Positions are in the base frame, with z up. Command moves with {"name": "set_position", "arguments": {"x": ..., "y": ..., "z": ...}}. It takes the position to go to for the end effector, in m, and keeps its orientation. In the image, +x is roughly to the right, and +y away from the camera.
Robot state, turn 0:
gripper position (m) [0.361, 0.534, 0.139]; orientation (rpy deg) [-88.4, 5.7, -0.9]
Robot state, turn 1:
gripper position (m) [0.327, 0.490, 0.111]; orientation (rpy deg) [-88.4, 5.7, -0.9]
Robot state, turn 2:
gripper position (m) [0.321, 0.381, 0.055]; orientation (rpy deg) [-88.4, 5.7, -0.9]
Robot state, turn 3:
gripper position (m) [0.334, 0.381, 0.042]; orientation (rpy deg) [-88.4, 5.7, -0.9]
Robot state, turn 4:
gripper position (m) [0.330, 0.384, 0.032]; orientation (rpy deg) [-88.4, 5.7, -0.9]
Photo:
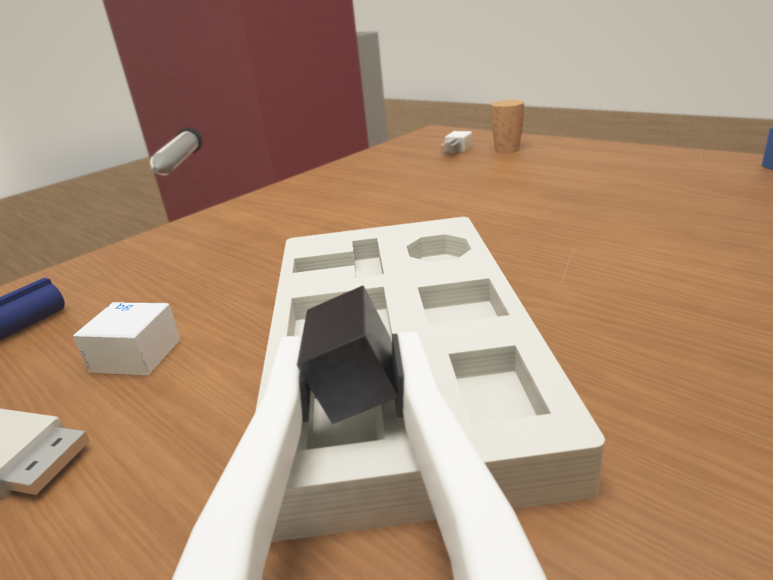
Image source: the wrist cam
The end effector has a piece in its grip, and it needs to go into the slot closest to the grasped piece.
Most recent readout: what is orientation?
[-88.4, 5.7, -0.9]
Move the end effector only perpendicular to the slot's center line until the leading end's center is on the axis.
{"name": "set_position", "arguments": {"x": 0.322, "y": 0.387, "z": 0.032}}
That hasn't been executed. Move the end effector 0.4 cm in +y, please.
{"name": "set_position", "arguments": {"x": 0.330, "y": 0.388, "z": 0.032}}
